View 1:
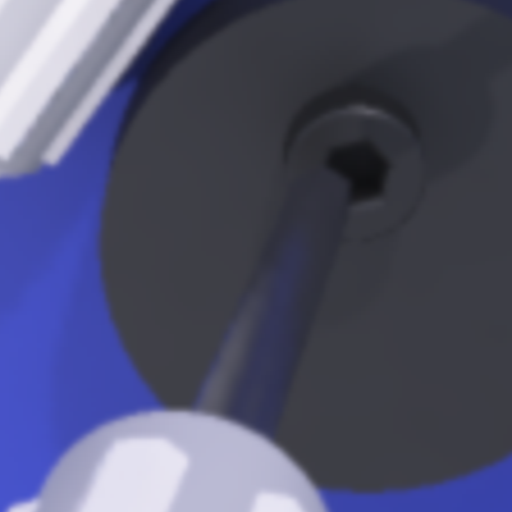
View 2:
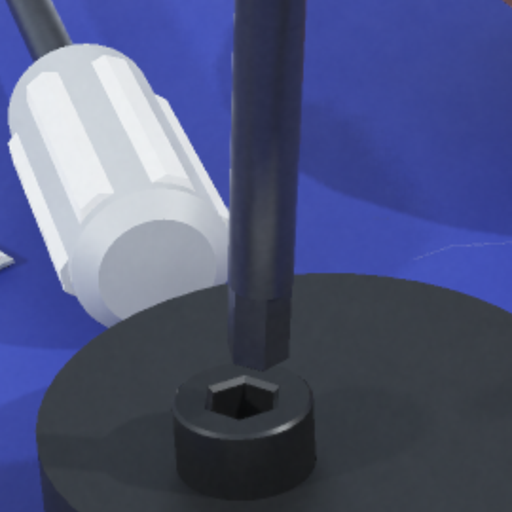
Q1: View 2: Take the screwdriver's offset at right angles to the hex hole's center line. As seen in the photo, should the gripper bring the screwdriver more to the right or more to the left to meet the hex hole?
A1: It should bring it more to the left.

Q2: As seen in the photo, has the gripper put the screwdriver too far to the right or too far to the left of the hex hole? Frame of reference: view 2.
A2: It has put it too far to the right.

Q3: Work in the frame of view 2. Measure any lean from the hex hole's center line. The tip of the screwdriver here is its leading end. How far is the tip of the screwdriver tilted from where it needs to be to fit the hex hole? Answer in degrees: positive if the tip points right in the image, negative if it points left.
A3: -4°

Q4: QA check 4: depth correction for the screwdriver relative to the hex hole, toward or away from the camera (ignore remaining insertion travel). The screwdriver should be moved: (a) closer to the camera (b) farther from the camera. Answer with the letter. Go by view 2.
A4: b

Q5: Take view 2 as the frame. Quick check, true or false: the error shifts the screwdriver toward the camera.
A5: True

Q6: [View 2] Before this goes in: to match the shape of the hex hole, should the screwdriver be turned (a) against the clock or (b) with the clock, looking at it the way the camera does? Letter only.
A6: b

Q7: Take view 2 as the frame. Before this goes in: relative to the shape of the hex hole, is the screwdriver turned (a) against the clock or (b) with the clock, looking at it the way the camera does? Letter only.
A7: a

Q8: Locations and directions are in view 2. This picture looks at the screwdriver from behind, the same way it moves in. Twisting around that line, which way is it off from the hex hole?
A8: Counterclockwise.

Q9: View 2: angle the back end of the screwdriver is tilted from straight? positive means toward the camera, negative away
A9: +8°

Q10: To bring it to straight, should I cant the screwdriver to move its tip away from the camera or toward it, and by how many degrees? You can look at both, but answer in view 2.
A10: Tip toward the camera, 8°
